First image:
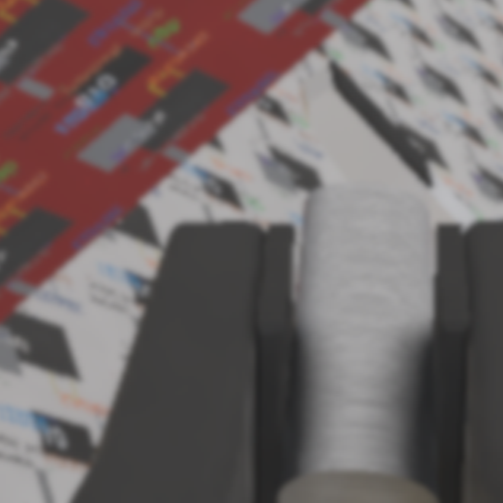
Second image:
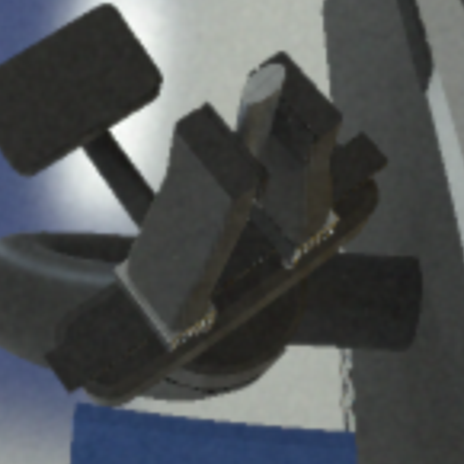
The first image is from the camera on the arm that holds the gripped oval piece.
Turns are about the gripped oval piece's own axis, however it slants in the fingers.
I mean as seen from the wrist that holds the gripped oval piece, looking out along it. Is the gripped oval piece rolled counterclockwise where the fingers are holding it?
No

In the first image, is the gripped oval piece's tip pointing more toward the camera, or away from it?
Away

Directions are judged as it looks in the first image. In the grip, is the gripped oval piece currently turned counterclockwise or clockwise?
Clockwise
